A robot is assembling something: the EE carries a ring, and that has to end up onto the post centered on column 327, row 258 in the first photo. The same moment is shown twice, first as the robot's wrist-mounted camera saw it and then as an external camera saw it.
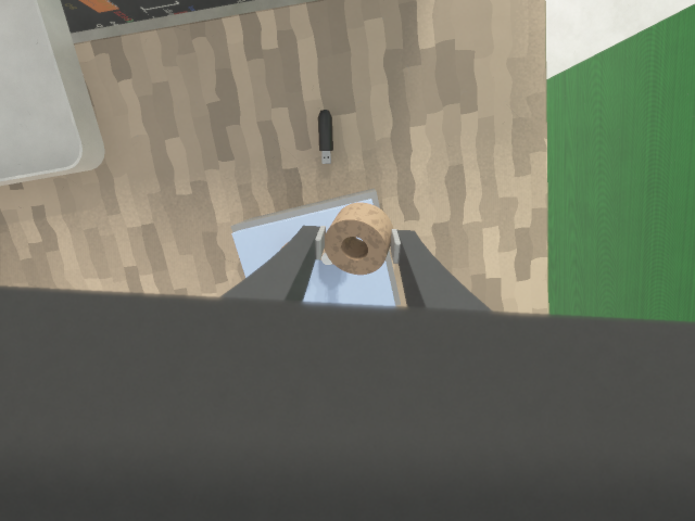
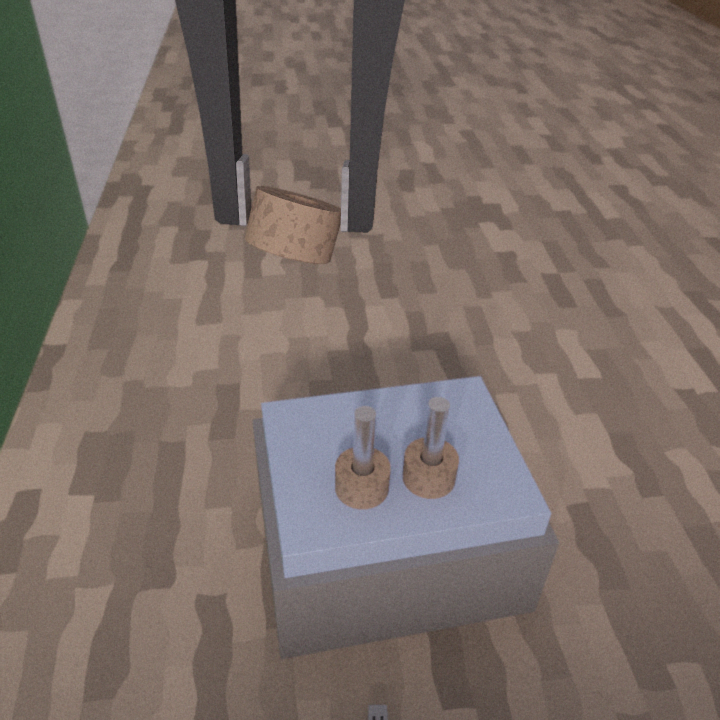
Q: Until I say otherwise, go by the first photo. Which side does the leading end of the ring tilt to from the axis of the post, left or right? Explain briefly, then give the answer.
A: Leading end at (363, 229)
10 mm back along its center line: (357, 242)
If it were straight, that would be at (363, 233)
The difference has a component of 6.4 px left
At about 2.69 px/mm, that's 6.4 / 2.69 = 2.4 mm
Its rear end leans asin(2.4 / 10) = 14° that way, so its leading end points right
=> Right

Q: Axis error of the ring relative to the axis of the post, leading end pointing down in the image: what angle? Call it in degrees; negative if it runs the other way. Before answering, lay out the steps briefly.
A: Leading end at (363, 229)
10 mm back along its center line: (357, 242)
If it were straight, that would be at (363, 233)
The difference has a component of 9.6 px down in the image
At about 2.65 px/mm, that's 9.6 / 2.65 = 3.6 mm
Its rear end leans asin(3.6 / 10) = 21° that way, so its leading end points up in the image
=> -21

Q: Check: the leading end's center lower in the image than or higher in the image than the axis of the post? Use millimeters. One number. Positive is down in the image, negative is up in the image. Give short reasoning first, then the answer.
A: Leading end at (363, 229), post at (327, 258)
Gap along the axis ≈ 94.8 mm
Pushed straight on, it lands at (362, 207)
Its miss has a component of 51.2 px up in the image
Scale that way ≈ 1.48 px/mm
Offset = 51.2 / 1.48 = 34.6 mm
=> -34.6
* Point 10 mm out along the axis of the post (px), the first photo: (326, 262)
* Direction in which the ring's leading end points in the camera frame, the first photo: [0.27, -0.56, 0.78]
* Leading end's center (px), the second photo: (287, 250)
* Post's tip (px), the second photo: (365, 413)
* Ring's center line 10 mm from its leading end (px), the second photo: (296, 214)
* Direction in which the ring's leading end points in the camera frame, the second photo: [-0.27, 0.91, 0.30]
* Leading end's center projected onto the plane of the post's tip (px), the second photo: (298, 478)
